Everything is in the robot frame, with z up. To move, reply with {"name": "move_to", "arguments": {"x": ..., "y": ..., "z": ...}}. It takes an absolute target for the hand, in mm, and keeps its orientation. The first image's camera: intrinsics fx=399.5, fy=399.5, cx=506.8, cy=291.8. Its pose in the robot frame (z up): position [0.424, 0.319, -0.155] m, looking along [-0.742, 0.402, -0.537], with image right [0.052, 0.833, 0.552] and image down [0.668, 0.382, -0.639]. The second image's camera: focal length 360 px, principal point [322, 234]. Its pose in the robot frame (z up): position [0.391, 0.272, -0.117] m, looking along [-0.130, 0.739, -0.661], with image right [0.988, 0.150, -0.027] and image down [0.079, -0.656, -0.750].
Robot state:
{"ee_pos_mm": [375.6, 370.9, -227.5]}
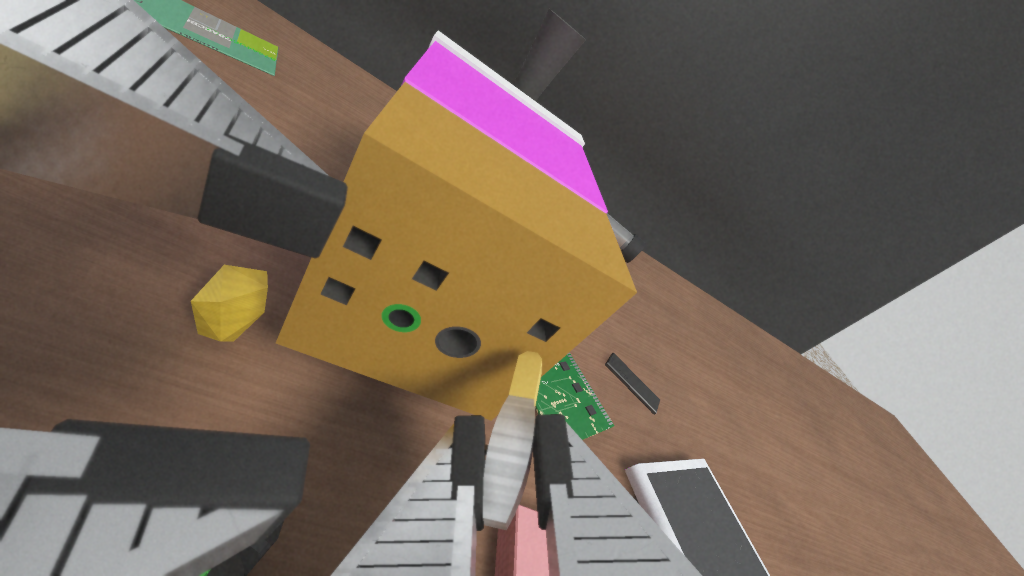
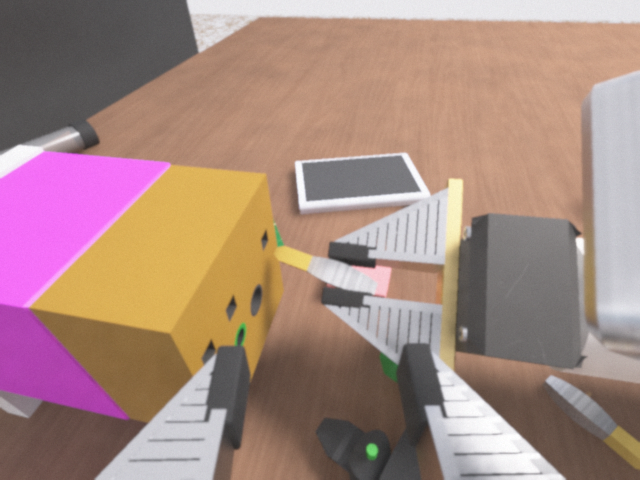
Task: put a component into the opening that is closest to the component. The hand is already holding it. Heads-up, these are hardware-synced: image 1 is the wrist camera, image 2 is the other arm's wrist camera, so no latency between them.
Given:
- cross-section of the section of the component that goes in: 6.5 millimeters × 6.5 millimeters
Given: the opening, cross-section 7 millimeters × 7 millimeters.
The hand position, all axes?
[375.6, 370.9, -227.5]

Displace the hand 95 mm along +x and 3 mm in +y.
{"name": "move_to", "arguments": {"x": 470.6, "y": 373.9, "z": -227.5}}
